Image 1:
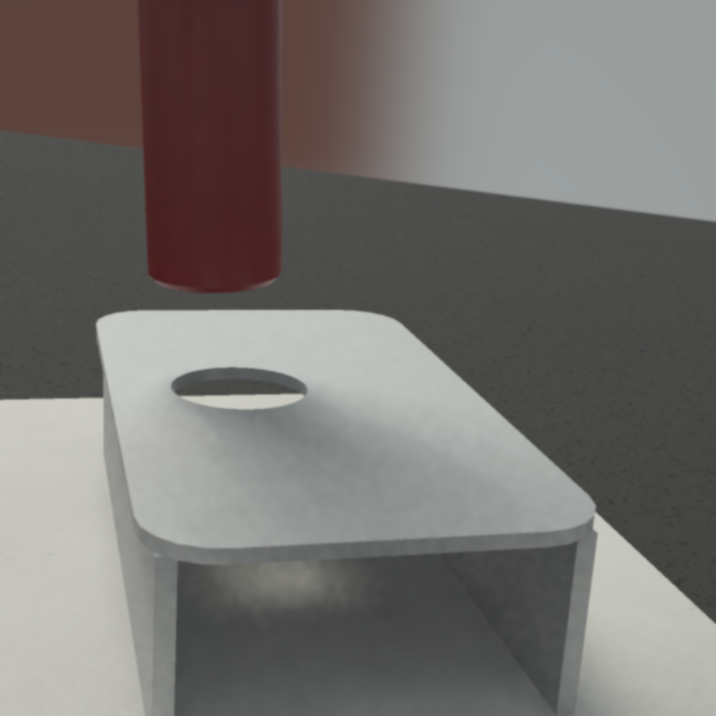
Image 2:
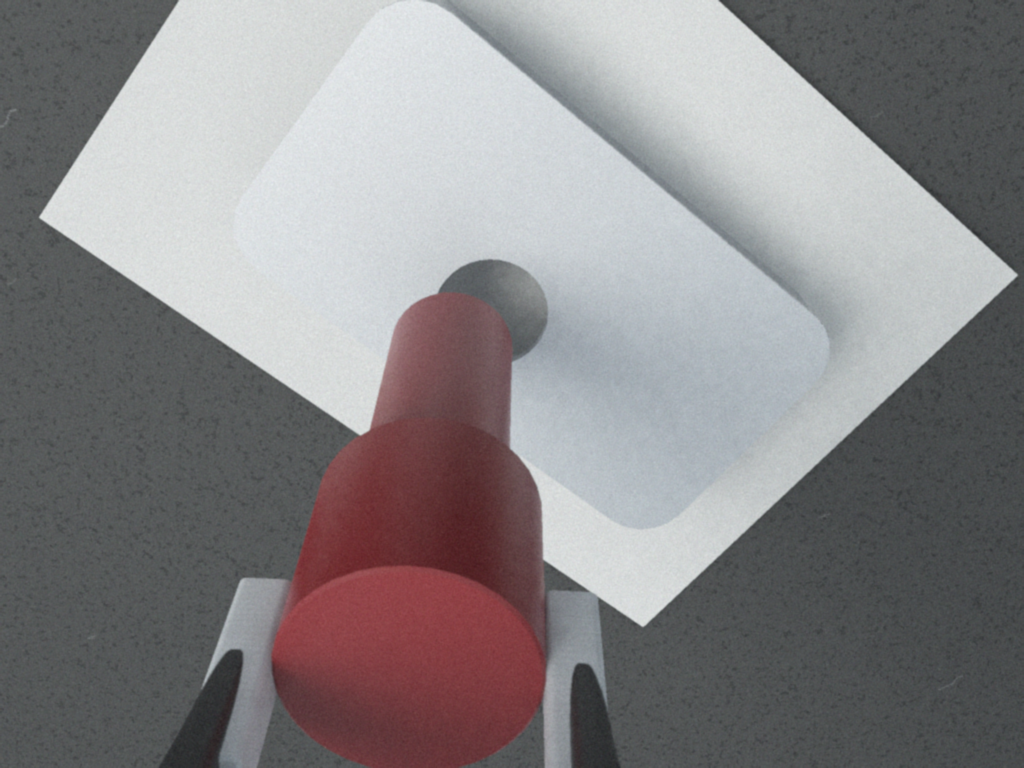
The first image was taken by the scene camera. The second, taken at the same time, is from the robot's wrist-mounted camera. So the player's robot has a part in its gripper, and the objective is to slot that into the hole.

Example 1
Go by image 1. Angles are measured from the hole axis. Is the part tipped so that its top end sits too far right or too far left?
left

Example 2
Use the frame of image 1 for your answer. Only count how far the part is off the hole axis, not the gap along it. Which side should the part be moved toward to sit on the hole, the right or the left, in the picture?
right

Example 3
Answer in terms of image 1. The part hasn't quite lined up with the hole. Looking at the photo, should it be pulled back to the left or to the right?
It should be pulled back to the right.

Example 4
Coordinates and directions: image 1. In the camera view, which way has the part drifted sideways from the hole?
To the left

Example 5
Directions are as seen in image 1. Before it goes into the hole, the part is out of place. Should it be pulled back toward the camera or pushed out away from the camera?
Pulled back

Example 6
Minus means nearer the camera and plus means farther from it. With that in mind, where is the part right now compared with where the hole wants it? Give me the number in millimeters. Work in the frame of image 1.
+5.7 mm

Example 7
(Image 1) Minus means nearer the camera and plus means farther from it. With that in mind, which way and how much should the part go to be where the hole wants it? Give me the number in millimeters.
-5.7 mm

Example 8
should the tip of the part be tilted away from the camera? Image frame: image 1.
no

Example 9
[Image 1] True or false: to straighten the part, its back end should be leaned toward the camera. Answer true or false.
false

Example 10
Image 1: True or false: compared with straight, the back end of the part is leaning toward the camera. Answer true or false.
true
